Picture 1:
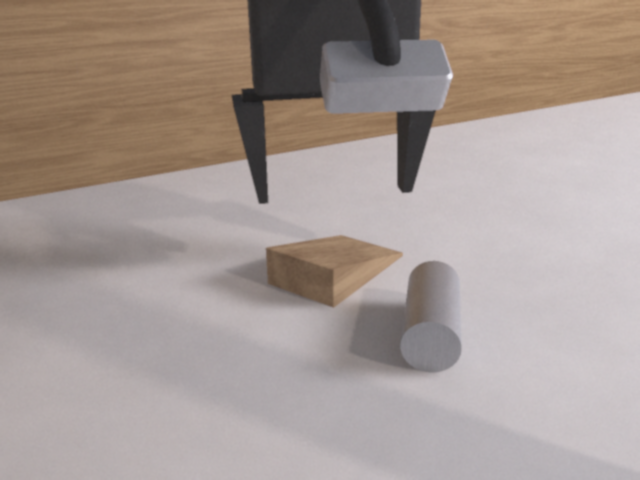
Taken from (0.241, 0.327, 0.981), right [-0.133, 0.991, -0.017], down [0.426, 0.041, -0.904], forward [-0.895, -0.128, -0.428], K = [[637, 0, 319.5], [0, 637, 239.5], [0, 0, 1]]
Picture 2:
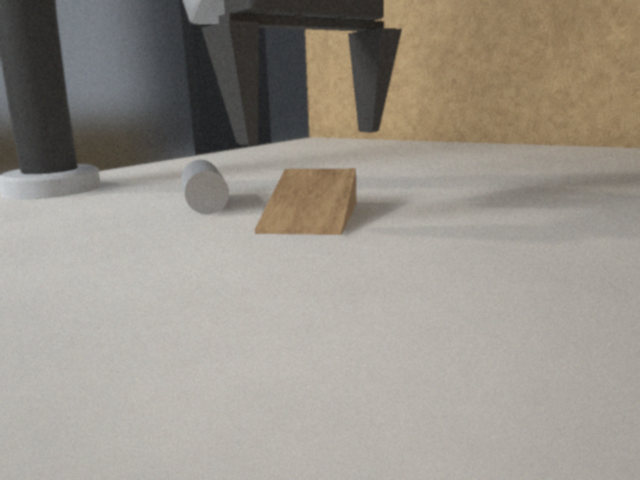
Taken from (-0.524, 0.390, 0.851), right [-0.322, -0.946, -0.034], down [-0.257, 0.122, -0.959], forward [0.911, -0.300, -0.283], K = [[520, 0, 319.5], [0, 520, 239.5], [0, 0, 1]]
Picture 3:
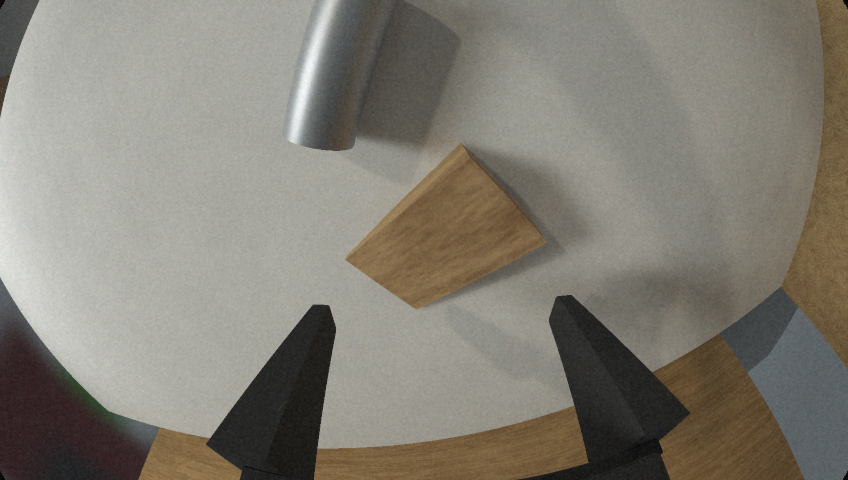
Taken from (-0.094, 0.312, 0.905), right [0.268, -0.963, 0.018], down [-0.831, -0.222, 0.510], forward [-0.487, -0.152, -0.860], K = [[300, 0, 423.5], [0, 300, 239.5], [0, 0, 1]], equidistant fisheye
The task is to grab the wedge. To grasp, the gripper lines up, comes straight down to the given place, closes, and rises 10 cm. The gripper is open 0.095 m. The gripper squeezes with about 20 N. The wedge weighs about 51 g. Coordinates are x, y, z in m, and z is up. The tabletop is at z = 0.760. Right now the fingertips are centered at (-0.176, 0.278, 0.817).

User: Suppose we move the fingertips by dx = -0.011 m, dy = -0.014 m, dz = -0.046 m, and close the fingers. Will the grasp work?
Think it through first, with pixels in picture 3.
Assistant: Open fingertips: (372, 276) and (535, 270)
Their height above the table: 0.011 m
Way in: clear.
The fingers overlap it by 0.008 m from their tips.
They meet a corner or a slope.
That's too steep for friction to hold.
Answer: No.
